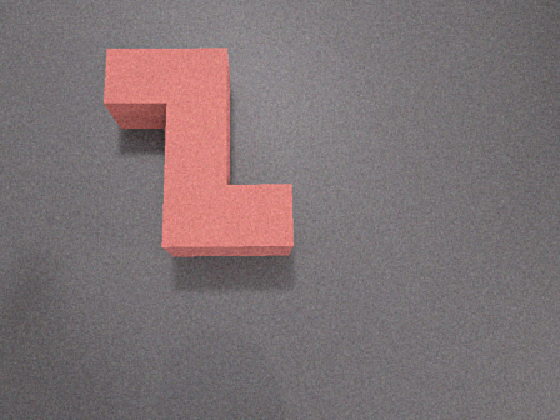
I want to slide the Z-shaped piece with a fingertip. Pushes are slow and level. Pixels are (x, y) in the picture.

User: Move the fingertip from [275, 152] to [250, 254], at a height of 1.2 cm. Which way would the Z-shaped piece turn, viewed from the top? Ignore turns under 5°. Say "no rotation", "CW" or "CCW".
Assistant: CW
